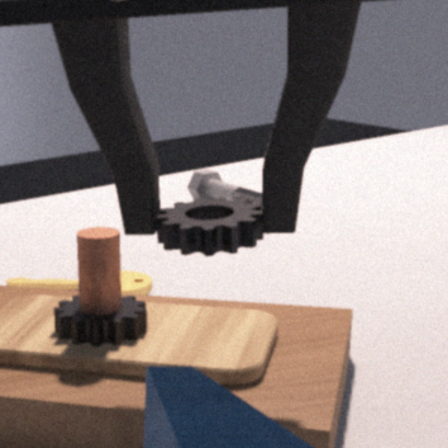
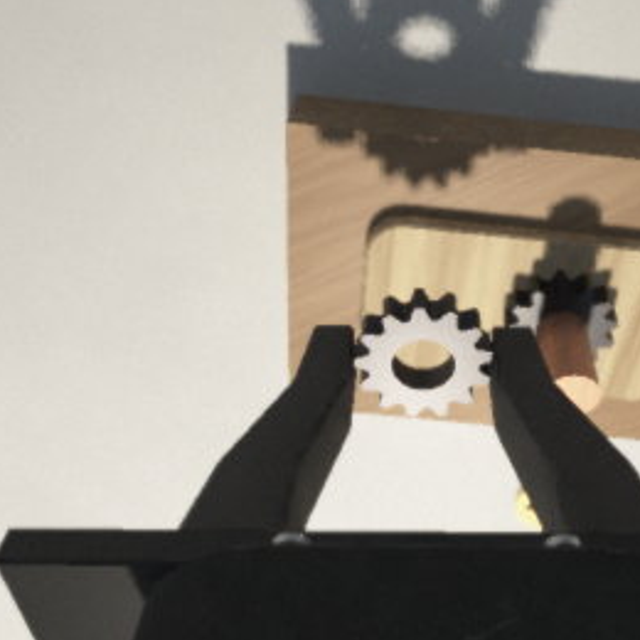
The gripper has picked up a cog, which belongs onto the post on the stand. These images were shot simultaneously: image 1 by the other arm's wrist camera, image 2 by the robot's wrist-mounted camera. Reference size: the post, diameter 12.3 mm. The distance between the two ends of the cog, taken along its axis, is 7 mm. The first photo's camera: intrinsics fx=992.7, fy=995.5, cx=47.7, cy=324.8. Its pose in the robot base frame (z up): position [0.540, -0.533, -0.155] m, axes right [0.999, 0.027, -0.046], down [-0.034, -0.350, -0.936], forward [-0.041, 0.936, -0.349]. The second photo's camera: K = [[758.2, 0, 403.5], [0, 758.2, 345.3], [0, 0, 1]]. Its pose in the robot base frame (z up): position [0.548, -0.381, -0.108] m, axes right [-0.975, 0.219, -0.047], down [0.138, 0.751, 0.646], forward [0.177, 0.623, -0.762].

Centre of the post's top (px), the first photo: (98, 232)
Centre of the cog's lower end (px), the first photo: (210, 238)
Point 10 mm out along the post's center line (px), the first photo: (97, 197)
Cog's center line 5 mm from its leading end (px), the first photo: (209, 220)
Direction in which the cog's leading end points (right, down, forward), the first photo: [0.09, 0.91, 0.39]
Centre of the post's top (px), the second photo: (572, 396)
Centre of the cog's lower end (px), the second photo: (423, 344)
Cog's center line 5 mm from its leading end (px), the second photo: (423, 359)
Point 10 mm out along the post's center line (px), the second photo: (578, 429)
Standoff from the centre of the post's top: 3.6 mm
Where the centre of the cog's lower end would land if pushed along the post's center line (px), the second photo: (423, 332)
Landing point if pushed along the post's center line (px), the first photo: (210, 252)

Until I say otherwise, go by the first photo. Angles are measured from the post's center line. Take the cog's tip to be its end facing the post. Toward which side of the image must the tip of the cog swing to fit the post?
Left

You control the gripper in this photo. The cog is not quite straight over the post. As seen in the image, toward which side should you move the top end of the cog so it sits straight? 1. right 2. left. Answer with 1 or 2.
1

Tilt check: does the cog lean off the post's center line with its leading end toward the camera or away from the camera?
Away

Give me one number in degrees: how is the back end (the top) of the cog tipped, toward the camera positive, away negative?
+3°

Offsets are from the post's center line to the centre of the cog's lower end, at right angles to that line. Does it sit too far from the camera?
No.

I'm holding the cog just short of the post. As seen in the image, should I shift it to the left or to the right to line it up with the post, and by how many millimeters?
To the left, 30.0 mm

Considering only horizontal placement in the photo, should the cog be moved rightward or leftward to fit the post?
It should be moved leftward.

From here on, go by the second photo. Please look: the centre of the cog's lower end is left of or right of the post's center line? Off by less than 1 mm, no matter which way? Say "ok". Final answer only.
Left

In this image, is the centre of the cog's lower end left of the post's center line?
Yes
